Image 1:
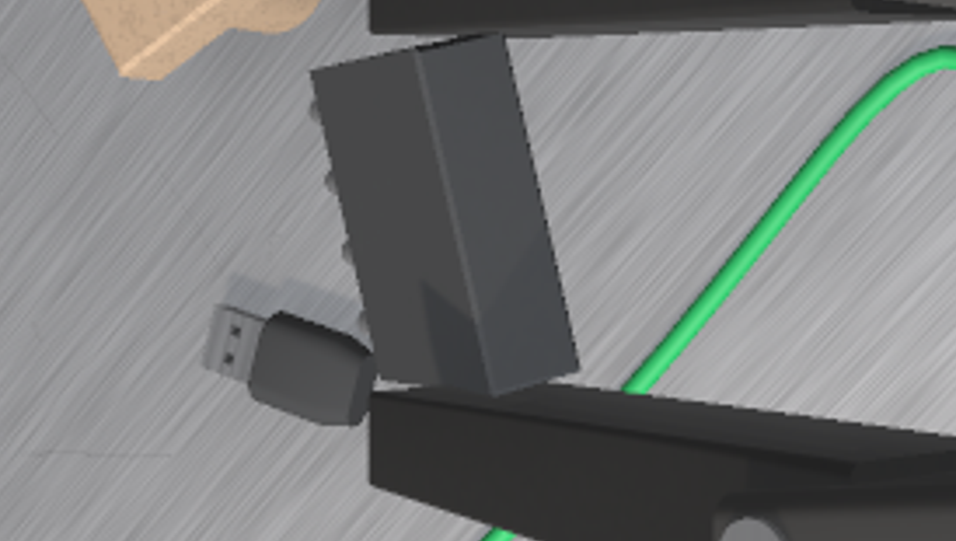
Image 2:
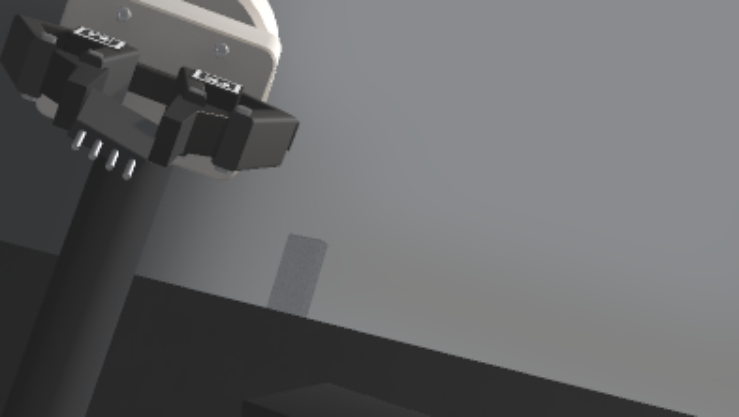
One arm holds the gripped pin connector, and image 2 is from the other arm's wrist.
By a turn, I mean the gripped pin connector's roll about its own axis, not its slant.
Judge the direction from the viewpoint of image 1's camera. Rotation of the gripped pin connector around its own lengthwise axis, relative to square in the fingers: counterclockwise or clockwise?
counterclockwise

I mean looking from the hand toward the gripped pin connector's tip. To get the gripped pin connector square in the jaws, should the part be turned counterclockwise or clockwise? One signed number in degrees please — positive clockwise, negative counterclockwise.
12.7

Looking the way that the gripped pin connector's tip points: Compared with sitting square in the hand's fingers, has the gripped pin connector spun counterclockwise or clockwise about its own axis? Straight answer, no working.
counterclockwise
